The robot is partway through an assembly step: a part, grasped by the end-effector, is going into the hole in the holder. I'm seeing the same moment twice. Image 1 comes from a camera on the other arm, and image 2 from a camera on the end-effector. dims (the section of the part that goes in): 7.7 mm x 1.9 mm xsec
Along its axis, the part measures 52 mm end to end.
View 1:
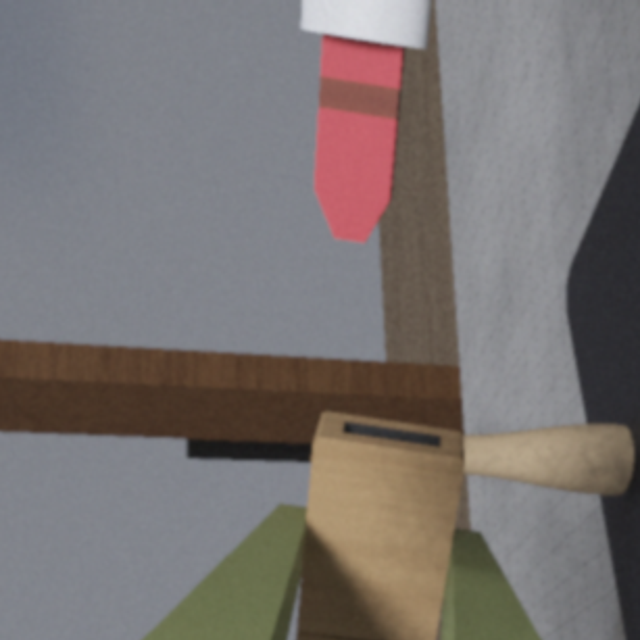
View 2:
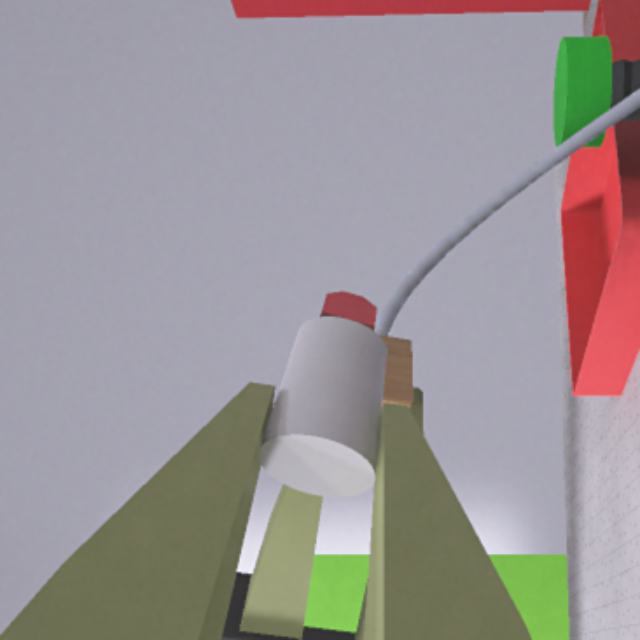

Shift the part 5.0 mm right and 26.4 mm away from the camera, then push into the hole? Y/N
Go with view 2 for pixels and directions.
No. Roll the part 6° counterclockwise, as seen from its rear end. Then make that move, and guide it straight in.

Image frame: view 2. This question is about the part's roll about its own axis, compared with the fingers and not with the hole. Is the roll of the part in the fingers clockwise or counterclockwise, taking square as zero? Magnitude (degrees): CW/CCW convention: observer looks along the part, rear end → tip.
6° clockwise
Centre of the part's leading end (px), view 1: (350, 239)
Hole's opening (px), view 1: (392, 434)
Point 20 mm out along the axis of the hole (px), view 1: (422, 199)
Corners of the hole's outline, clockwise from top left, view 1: (344, 421), (440, 435), (440, 447), (341, 432)
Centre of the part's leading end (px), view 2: (352, 296)
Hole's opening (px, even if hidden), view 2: (373, 415)
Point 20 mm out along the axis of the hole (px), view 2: (370, 475)
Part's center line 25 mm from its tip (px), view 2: (338, 362)
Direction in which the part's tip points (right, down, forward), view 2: [0.01, -0.51, 0.86]
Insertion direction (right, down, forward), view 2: [-0.01, -0.54, 0.84]
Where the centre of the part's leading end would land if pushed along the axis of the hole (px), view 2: (355, 271)
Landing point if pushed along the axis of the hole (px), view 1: (339, 341)
